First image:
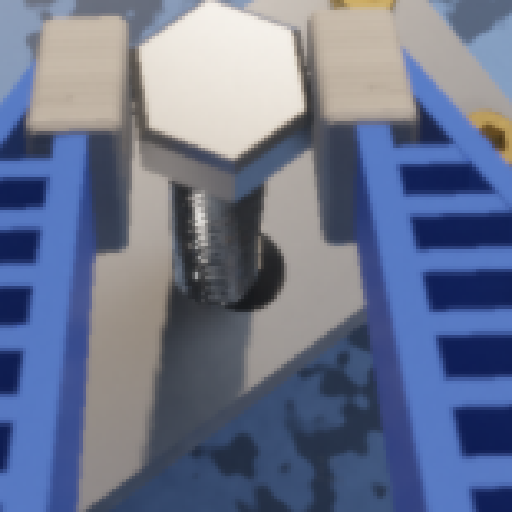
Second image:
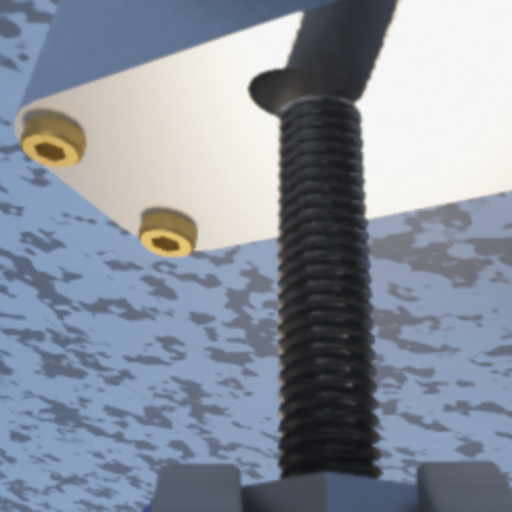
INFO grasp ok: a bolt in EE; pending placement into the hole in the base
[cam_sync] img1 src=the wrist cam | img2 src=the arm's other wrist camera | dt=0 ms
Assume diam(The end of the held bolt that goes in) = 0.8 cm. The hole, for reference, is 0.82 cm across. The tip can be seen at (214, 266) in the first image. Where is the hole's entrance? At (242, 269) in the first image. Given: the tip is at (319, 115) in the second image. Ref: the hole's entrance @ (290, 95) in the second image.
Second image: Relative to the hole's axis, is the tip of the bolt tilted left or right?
left
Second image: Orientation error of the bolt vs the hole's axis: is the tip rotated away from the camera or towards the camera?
towards
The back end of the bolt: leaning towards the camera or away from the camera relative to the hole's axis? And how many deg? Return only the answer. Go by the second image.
3 deg away
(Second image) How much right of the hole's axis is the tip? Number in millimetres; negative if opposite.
3.0
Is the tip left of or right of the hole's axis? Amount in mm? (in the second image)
3.0 mm right
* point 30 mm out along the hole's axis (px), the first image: (317, 160)
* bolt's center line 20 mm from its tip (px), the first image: (217, 181)
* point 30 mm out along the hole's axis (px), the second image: (230, 407)
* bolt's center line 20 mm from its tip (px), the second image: (325, 327)
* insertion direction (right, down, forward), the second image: [0.19, -0.77, 0.61]
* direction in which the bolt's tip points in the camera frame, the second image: [0.02, -0.82, 0.57]
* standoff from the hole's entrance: 2.2 mm
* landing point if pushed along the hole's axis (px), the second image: (322, 96)
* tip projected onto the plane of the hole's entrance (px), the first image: (210, 273)
